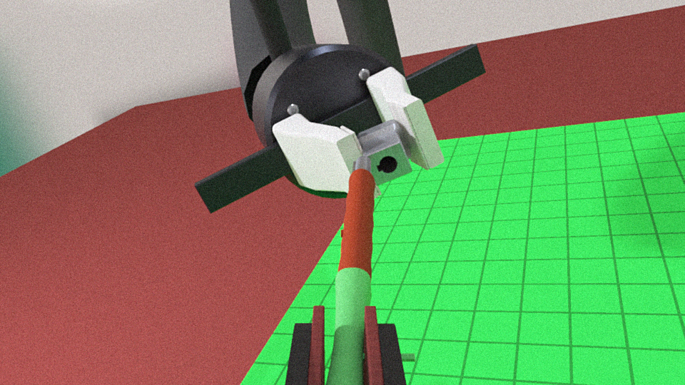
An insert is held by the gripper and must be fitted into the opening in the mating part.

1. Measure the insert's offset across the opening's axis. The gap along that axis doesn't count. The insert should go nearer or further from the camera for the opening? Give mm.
Further, 2.5 mm.
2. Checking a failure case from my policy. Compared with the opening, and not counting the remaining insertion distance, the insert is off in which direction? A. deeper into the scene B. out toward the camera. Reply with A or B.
B
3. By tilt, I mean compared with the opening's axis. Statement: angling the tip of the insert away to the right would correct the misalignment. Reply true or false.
false
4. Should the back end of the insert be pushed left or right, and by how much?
Right, 6°
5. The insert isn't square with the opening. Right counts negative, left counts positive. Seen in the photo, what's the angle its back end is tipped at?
6°
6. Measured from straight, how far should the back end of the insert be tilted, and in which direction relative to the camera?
9°, toward the camera
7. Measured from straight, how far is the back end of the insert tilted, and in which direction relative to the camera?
9°, away from the camera
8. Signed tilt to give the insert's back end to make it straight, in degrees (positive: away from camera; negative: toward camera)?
-9°
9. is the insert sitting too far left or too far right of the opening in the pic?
too far left
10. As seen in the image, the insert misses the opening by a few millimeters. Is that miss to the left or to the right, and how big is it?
To the left, 7.4 mm
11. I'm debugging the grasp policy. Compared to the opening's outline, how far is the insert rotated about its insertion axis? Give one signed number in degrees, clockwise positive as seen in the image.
19°
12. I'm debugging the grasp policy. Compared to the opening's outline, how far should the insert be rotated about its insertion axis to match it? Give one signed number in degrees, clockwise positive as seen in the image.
-19°
